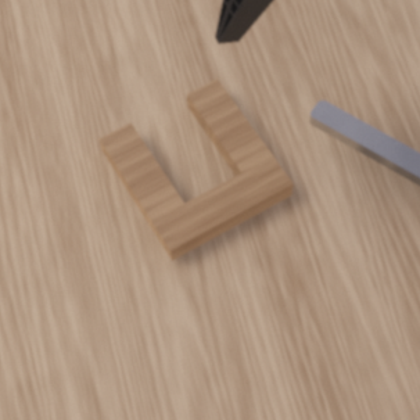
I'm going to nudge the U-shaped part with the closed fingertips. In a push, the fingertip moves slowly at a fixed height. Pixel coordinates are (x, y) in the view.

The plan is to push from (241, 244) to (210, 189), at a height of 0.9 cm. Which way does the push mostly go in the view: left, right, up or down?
up

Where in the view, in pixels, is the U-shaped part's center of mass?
(200, 174)

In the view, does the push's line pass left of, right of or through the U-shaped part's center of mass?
Through it

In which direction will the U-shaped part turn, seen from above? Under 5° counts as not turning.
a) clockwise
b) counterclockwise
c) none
c
